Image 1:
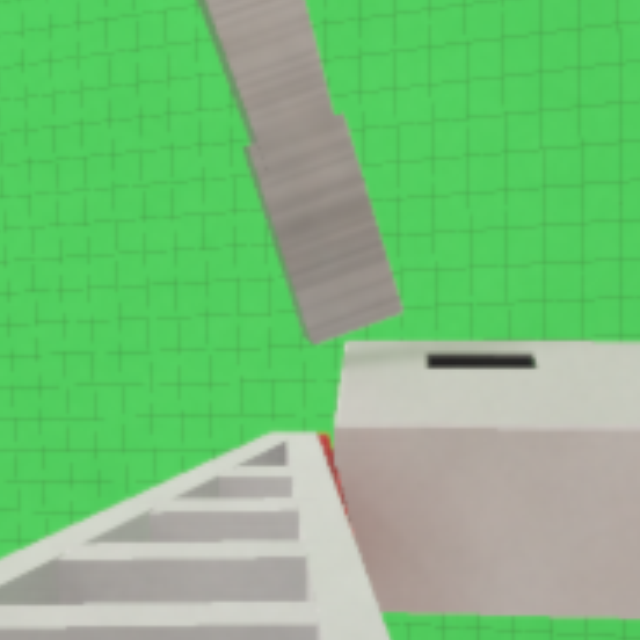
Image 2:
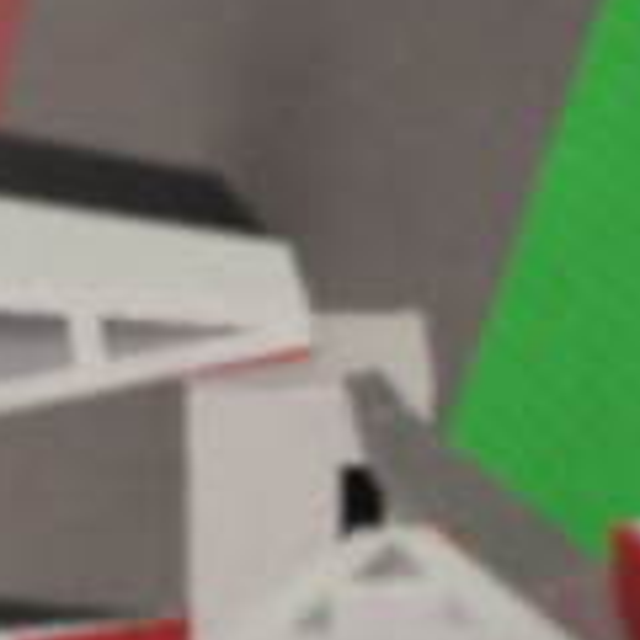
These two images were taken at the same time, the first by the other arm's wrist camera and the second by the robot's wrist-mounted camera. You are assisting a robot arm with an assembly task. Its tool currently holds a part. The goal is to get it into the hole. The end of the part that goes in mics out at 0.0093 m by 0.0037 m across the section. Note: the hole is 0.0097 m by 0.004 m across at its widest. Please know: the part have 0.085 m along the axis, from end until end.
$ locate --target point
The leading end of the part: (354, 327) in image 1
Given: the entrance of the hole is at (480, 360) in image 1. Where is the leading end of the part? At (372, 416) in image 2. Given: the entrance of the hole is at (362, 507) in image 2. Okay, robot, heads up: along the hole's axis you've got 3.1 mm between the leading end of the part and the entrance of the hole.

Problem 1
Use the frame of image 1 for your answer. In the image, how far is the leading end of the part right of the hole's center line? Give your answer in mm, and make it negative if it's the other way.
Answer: -11.9

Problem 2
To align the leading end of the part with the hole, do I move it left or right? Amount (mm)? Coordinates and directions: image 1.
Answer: 11.9 mm right

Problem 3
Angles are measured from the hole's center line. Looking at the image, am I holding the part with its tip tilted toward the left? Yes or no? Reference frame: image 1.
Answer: No

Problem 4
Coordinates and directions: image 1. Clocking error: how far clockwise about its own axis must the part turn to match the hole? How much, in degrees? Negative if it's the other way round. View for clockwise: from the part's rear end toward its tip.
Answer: +17

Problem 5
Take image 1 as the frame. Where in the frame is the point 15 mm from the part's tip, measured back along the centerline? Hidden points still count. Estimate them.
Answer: (306, 174)

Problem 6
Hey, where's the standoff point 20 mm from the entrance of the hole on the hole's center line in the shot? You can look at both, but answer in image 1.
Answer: (488, 146)

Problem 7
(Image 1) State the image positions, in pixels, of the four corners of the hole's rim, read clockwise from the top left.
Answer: (428, 354), (530, 354), (534, 367), (429, 367)

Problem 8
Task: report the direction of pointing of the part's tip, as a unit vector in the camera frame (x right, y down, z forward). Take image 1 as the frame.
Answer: [0.32, 0.92, 0.25]

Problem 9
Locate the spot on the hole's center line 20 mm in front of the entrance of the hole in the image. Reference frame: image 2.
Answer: (371, 617)

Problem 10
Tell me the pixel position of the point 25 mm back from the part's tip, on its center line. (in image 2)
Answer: (411, 470)

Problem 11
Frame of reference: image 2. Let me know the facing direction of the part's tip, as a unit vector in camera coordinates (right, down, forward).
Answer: [0.02, -0.24, 0.97]

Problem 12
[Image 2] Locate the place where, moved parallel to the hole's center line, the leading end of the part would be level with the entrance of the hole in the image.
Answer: (370, 401)

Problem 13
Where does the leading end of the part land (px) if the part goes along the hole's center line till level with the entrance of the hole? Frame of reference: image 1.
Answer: (354, 358)

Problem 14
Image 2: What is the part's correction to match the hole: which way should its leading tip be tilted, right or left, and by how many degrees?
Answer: Right, 6 degrees

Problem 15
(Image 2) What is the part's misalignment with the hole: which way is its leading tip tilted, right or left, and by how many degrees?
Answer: Left, 6 degrees
